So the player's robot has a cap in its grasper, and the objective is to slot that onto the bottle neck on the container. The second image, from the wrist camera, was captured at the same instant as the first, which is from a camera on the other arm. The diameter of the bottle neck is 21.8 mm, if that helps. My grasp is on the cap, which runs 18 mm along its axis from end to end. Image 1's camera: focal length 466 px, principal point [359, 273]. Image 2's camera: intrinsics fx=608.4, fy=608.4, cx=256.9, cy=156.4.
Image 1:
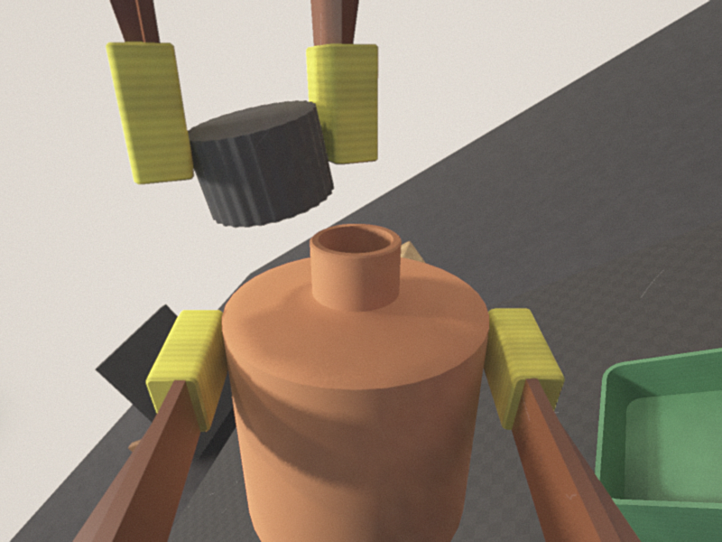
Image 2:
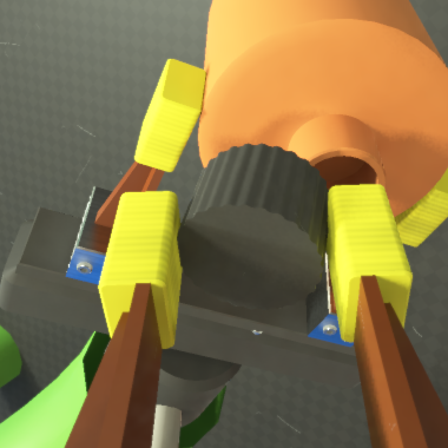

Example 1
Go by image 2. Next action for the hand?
Swing the cap's back end 12° right, pivoting on its leading end. Move the cap 16.5 mm right and 8.5 mm away from the camera. Then push it straight on.
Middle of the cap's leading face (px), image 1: [273, 199]
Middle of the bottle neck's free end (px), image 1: [355, 238]
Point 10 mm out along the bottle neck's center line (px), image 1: [355, 197]
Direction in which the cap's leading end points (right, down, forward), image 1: [0.18, 0.84, 0.51]
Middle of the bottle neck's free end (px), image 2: [339, 187]
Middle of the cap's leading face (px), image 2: [264, 197]
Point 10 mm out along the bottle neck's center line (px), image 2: [345, 216]
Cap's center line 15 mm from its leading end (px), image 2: [250, 249]
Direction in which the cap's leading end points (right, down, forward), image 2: [0.18, -0.60, 0.78]
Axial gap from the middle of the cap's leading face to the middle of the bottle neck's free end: 10.1 mm
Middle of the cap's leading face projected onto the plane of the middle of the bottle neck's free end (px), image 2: [262, 167]
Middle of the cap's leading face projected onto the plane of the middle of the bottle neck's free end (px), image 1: [277, 240]

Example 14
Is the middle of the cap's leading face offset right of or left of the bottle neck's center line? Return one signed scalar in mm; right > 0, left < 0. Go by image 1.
-18.5

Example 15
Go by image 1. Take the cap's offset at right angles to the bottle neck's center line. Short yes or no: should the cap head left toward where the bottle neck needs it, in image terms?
No
